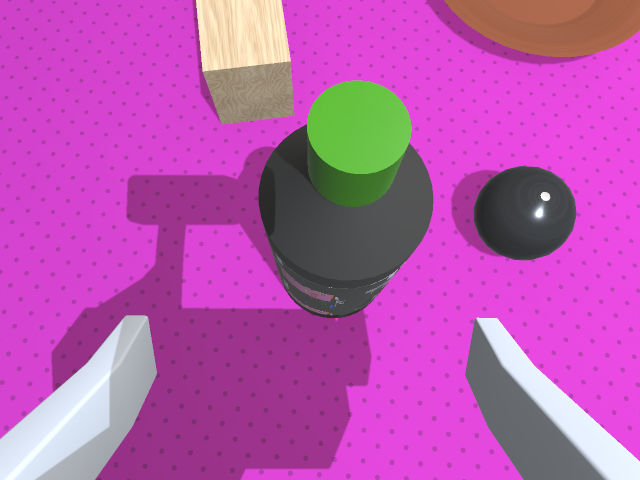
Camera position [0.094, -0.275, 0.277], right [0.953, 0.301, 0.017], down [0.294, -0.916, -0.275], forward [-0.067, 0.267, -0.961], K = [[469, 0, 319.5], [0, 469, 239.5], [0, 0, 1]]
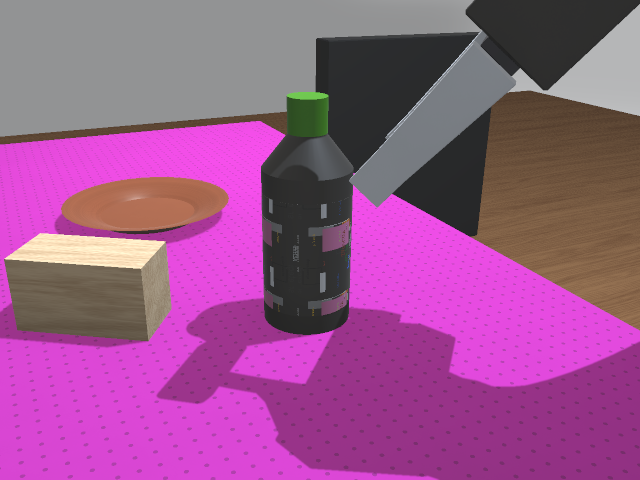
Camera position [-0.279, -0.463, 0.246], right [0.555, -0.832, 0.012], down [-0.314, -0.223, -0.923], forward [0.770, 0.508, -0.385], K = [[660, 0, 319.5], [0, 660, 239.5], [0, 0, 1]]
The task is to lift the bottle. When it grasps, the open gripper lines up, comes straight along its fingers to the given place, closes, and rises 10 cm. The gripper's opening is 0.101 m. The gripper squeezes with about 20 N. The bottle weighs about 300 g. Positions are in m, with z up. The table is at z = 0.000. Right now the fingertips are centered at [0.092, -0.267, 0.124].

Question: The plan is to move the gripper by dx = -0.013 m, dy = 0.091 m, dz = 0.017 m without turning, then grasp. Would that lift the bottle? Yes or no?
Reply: Yes

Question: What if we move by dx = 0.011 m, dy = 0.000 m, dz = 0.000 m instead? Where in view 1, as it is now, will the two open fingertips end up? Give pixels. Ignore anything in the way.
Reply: [184, 356] and [502, 358]

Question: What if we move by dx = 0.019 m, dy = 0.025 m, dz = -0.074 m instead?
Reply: [259, 317] and [469, 318]

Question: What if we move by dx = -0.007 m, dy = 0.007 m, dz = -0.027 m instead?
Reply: [165, 327] and [432, 329]
